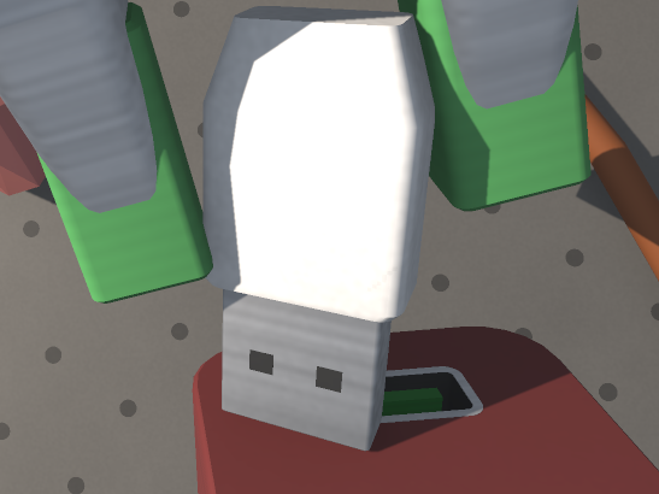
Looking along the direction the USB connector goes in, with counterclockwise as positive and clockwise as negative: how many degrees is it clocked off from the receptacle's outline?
-30°

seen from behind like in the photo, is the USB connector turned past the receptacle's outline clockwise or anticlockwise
clockwise

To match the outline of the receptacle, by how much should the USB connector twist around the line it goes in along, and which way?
Anticlockwise, 30°.

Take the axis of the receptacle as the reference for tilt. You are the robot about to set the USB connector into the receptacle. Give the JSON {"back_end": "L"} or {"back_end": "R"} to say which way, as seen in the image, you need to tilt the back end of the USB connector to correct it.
{"back_end": "L"}

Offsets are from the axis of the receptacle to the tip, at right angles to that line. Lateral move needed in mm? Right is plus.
6.8 mm

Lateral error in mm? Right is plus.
-6.8 mm

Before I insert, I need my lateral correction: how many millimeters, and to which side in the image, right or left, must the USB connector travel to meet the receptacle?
6.8 mm, right

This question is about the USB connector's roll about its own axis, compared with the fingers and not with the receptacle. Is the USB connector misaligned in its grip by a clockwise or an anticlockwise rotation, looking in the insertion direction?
Clockwise

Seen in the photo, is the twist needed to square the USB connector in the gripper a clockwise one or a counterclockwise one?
It's a counterclockwise twist.

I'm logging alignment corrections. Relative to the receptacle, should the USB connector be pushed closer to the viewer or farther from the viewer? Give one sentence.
It should be pushed farther from the viewer.

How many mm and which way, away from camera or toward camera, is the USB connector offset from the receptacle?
4.2 mm toward the camera.

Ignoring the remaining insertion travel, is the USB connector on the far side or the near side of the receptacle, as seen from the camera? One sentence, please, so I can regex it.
It is on the near side.

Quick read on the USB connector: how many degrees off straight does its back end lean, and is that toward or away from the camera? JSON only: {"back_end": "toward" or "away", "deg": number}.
{"back_end": "away", "deg": 2}

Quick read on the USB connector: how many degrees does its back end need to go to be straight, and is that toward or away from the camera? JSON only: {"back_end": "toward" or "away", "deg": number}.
{"back_end": "toward", "deg": 2}

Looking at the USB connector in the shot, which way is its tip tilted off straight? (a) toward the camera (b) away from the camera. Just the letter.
a
